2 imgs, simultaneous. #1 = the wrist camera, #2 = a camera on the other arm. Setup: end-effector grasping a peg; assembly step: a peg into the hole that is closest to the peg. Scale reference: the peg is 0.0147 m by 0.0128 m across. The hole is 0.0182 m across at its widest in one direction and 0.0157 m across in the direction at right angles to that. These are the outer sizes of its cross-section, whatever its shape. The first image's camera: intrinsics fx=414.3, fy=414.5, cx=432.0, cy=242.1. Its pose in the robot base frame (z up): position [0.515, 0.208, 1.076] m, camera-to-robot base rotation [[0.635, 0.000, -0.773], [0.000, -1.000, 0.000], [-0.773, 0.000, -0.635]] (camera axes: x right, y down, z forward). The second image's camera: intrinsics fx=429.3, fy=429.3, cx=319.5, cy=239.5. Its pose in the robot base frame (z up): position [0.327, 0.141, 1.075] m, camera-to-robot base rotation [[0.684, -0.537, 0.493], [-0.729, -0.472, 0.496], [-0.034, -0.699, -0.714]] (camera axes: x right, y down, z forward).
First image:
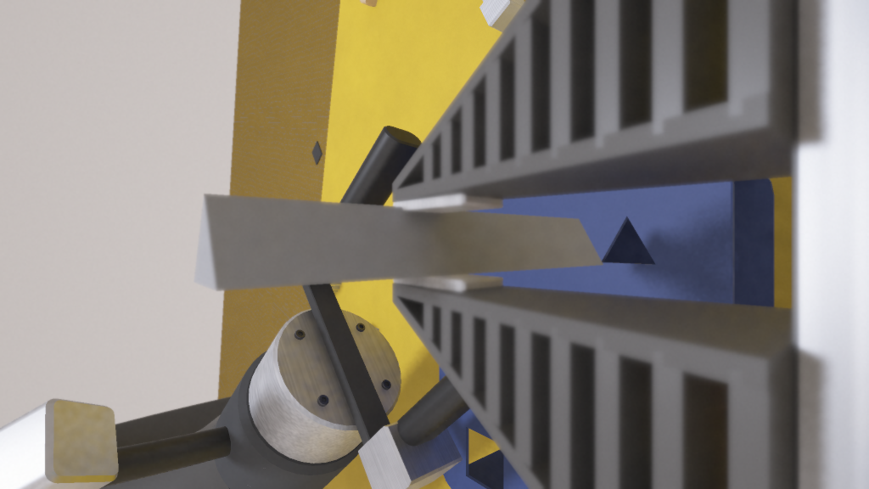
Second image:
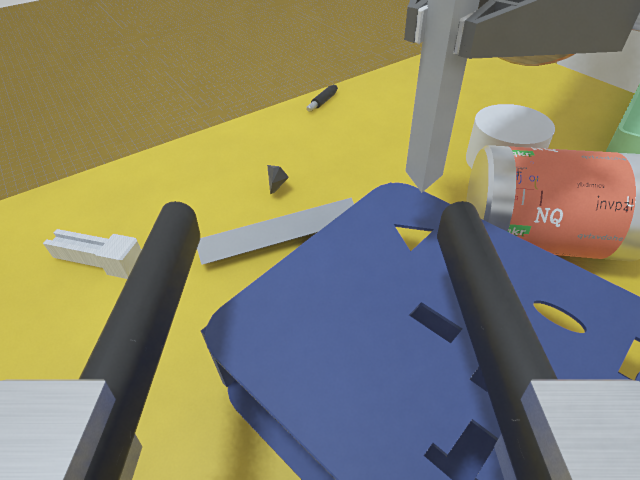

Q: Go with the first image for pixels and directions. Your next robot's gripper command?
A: It's lined up and straight, so guide it straight in.
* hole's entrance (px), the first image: (626, 247)
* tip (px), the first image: (578, 248)
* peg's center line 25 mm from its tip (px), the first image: (522, 249)
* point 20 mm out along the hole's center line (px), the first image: (595, 248)
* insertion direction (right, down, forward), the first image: [0.77, 0.00, 0.63]
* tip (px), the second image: (423, 179)
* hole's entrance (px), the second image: (412, 234)
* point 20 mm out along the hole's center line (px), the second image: (418, 200)
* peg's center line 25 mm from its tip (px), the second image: (432, 122)
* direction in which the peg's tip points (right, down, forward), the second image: [0.03, 0.70, 0.71]
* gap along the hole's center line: 30.2 mm
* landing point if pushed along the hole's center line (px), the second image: (413, 233)
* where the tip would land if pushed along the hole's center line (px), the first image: (629, 247)
